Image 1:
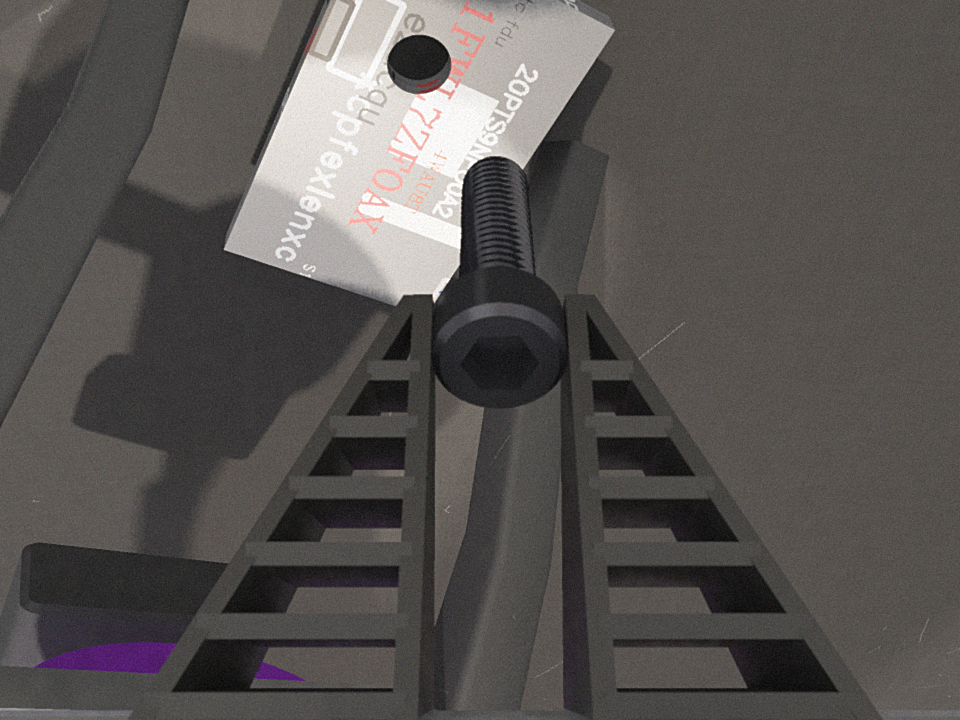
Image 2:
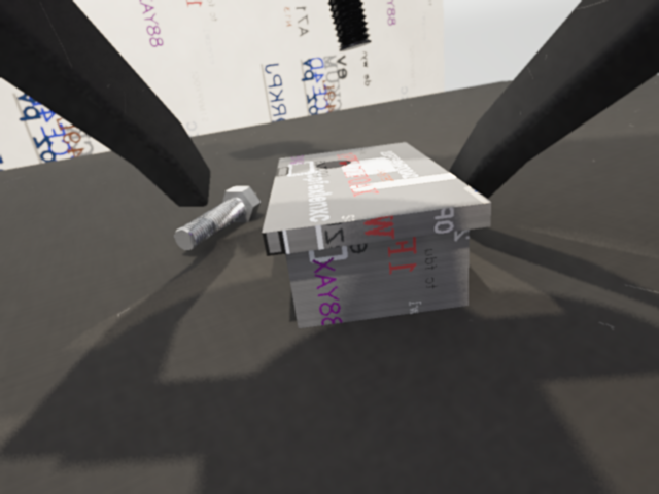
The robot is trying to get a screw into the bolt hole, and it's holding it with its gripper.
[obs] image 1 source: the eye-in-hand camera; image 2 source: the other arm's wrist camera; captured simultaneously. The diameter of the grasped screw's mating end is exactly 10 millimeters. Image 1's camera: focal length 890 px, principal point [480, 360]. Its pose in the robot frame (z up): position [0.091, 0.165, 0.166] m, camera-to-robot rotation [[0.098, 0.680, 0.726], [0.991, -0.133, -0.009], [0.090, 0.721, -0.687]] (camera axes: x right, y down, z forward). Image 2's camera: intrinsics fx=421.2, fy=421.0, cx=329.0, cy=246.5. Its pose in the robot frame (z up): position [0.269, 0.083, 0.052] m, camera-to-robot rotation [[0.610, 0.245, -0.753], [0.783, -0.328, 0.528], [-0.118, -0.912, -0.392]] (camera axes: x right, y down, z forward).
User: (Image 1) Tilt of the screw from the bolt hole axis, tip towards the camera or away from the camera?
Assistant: Away
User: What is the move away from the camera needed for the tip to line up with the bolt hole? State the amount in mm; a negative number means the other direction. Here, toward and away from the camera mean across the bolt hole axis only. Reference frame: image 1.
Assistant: -3.8
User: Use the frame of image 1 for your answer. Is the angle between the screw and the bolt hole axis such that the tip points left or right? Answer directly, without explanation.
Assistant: Right
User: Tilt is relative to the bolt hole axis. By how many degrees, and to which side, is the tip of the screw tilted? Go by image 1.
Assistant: 4° to the right
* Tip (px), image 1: [494, 184]
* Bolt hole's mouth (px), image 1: [419, 65]
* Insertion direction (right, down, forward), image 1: [-0.09, -0.72, 0.69]
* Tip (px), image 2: [355, 47]
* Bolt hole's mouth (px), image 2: [333, 164]
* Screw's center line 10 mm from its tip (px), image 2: [346, 8]
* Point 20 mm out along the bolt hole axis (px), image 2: [325, 95]
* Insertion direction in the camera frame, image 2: [0.12, 0.91, 0.39]
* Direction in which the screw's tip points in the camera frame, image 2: [0.26, 0.91, 0.33]
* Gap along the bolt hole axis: 31.6 mm
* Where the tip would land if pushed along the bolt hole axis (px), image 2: [365, 158]
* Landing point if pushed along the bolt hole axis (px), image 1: [476, 78]
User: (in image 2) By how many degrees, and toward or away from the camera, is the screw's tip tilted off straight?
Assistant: 3 degrees, toward the camera.
